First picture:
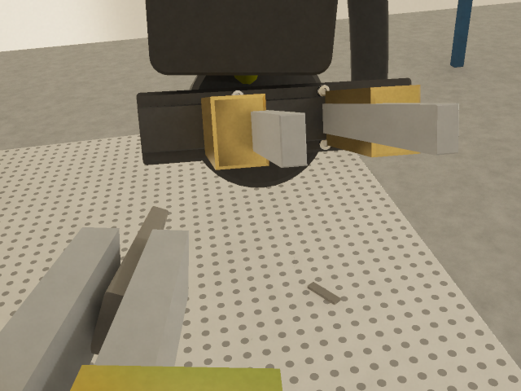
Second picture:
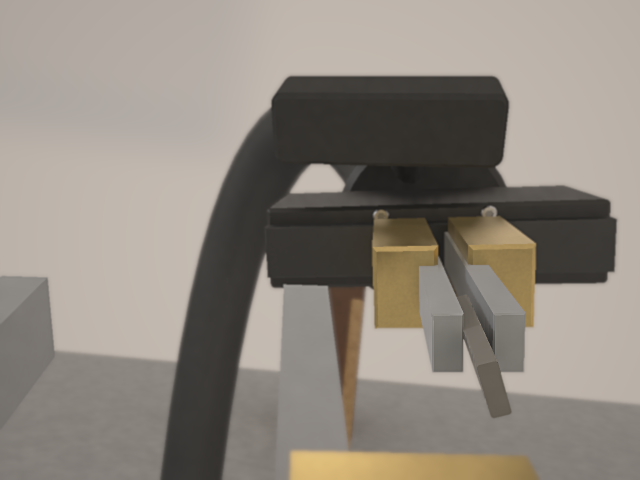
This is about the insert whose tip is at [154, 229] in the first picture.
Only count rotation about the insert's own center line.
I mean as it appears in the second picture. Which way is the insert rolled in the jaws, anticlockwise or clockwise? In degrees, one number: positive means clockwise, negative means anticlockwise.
-15
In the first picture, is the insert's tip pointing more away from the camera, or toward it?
Away
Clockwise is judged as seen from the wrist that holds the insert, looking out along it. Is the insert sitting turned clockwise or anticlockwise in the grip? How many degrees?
Clockwise, 15°
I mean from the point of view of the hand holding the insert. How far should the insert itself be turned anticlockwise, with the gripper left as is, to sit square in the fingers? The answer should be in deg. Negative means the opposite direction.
15
